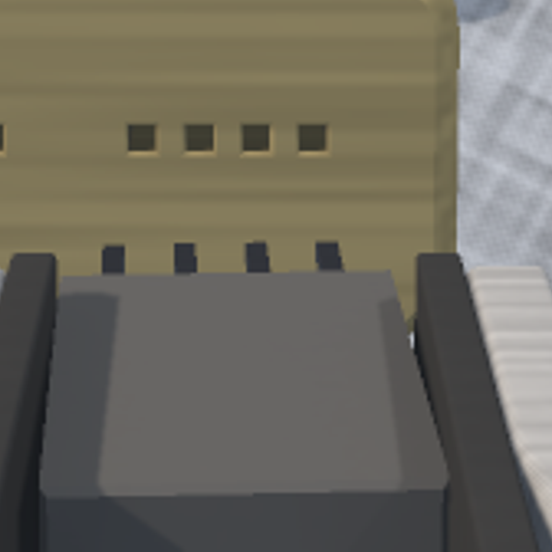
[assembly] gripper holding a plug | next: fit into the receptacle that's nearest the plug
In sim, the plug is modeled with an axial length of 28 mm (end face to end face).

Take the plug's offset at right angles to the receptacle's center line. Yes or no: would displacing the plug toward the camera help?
No
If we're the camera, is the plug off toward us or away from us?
toward us
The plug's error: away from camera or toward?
Toward the camera.
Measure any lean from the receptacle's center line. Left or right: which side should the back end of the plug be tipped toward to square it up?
Left
